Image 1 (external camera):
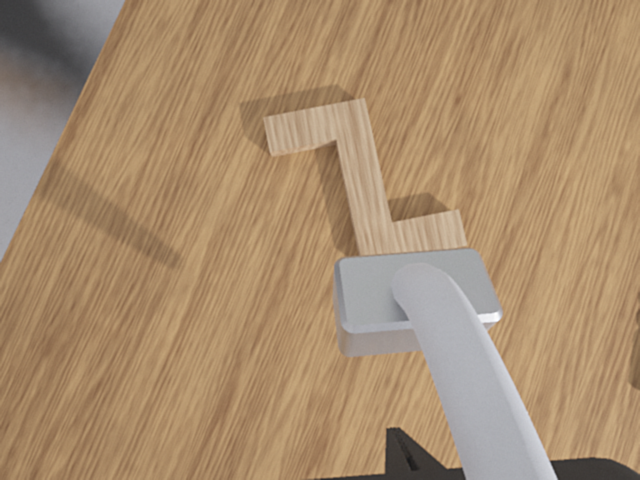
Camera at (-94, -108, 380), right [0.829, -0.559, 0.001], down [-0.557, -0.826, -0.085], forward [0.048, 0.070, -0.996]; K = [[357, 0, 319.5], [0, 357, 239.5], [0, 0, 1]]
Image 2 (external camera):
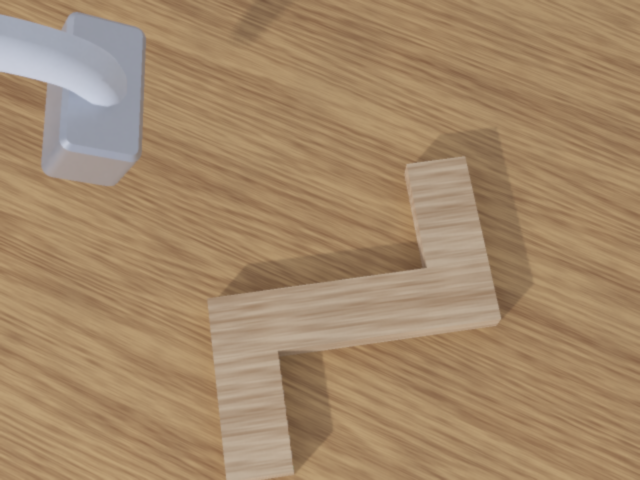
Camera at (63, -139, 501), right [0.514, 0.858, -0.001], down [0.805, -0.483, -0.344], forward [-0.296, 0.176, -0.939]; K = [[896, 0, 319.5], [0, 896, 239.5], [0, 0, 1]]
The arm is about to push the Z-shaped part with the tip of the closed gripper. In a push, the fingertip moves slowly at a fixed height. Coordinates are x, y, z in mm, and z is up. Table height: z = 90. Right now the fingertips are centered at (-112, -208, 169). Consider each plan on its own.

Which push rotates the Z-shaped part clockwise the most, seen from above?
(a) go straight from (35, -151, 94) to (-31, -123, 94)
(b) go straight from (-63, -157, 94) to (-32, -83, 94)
(a)

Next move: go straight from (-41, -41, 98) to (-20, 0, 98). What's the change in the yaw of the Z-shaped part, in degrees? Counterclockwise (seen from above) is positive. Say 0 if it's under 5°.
-10

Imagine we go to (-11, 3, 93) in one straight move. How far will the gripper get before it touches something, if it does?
About 217 mm
